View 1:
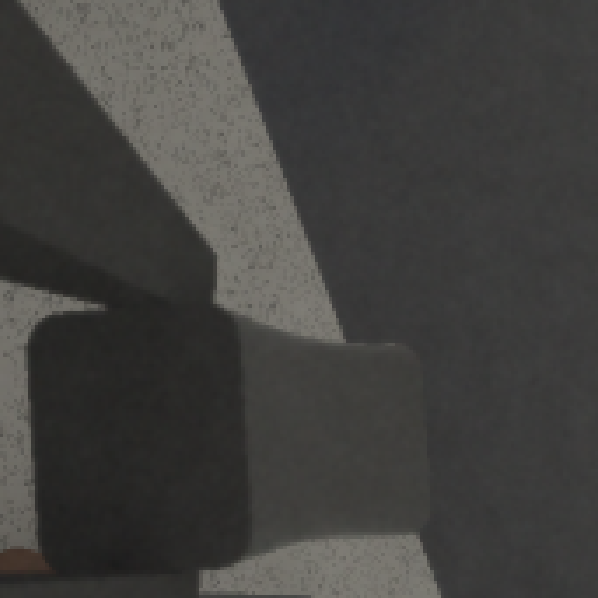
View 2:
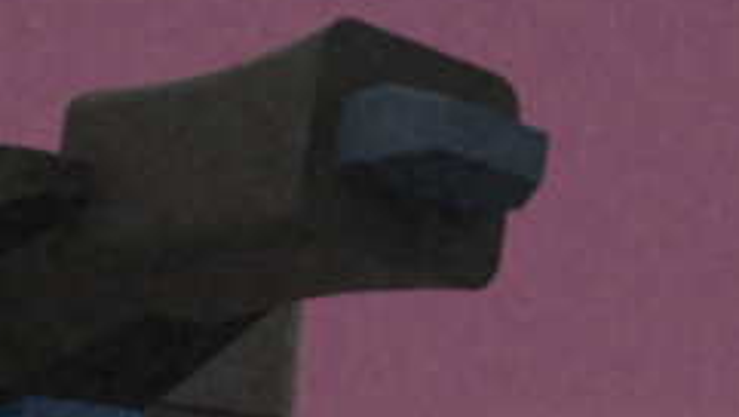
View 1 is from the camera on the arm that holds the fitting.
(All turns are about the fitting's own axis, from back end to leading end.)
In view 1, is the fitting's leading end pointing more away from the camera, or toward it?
Away
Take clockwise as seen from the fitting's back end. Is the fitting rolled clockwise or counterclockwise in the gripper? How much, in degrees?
Counterclockwise, 4.5°
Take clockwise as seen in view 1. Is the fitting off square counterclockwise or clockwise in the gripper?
Counterclockwise
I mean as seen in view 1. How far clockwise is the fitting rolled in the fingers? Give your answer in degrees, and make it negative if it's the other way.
-4.5
